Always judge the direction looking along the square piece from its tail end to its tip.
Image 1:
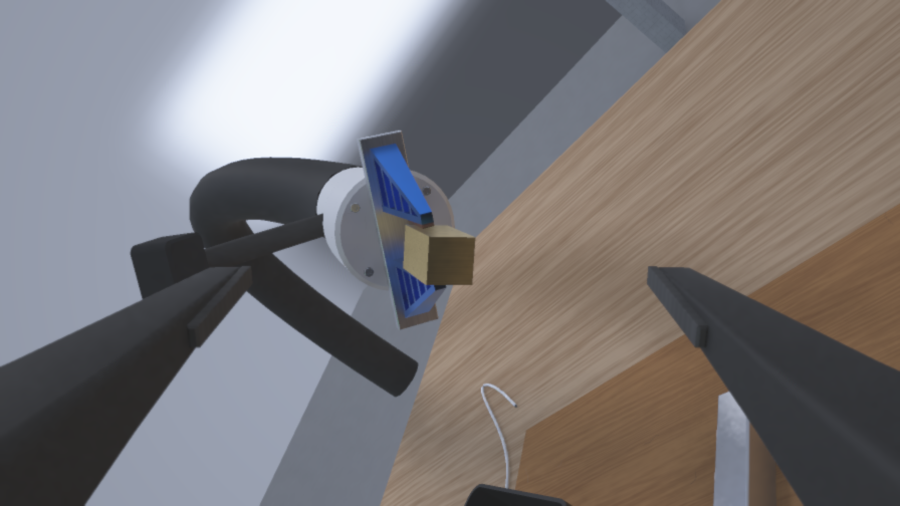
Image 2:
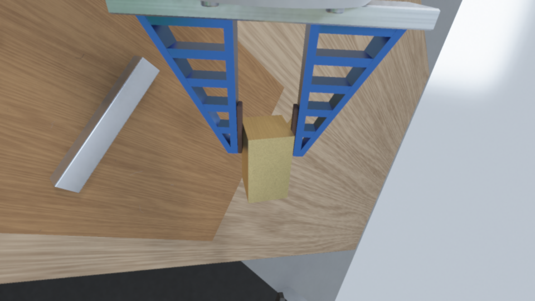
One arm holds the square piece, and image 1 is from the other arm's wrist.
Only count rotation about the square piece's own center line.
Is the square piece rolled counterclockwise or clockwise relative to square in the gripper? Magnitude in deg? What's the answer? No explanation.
counterclockwise, 15°
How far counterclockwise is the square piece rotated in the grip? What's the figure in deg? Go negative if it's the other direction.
15
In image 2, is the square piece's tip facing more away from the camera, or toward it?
away
